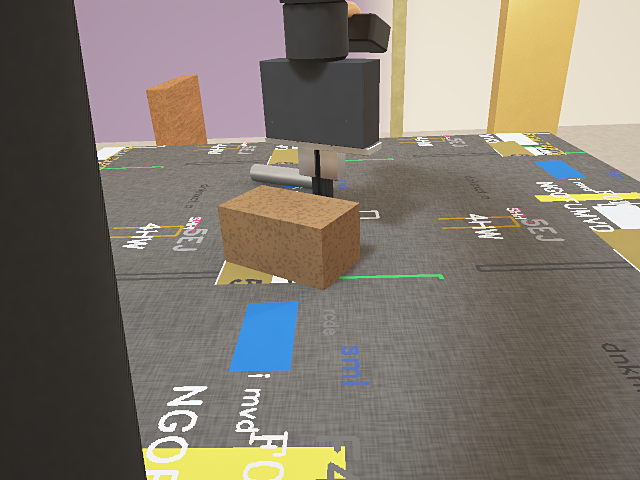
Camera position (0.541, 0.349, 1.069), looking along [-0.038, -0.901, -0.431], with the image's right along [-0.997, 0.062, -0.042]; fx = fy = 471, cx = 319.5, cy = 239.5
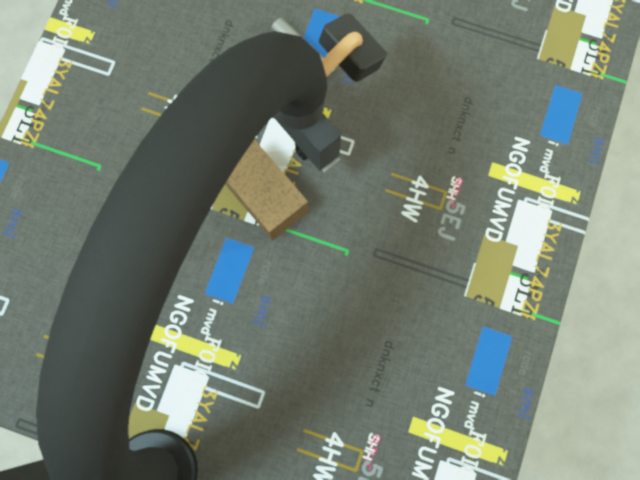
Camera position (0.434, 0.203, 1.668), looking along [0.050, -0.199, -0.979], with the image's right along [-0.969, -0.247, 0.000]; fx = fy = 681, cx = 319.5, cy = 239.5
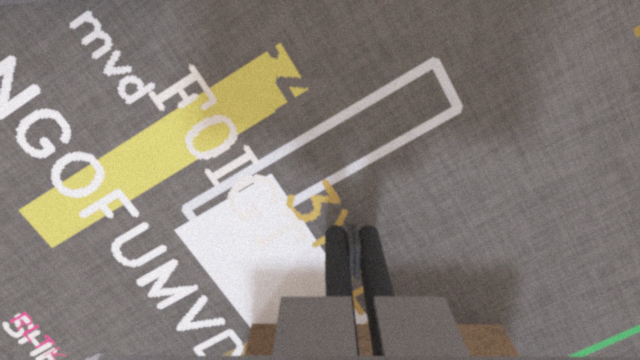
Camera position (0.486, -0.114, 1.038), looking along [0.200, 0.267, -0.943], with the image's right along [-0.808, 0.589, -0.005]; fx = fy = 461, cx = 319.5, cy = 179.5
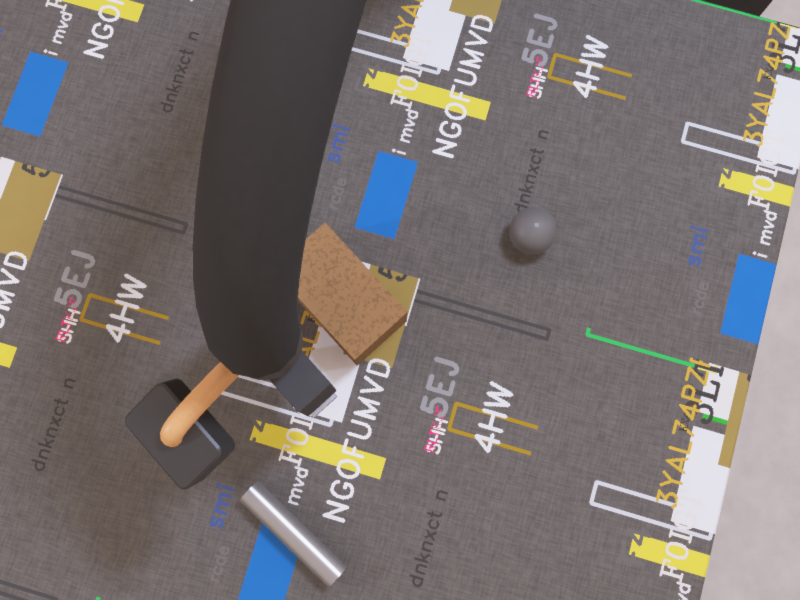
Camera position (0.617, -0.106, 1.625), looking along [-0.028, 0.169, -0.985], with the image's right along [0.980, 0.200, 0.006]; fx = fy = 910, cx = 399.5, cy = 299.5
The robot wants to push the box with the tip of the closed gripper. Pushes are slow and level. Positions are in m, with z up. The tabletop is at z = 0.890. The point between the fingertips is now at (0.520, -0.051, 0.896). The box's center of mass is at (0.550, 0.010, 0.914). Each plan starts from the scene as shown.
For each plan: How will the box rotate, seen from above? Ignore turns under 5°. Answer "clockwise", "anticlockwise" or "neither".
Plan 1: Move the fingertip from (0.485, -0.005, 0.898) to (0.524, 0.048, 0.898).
clockwise
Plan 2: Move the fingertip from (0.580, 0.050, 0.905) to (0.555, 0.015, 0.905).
neither
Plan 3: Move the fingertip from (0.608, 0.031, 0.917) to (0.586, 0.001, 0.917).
clockwise
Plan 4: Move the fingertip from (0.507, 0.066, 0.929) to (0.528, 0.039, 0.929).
neither
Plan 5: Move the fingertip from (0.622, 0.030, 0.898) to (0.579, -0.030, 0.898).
clockwise
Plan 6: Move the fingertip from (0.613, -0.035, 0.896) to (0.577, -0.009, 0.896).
neither
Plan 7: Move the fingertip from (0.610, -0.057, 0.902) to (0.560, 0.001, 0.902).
neither
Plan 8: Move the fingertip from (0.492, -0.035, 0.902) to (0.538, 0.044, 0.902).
clockwise
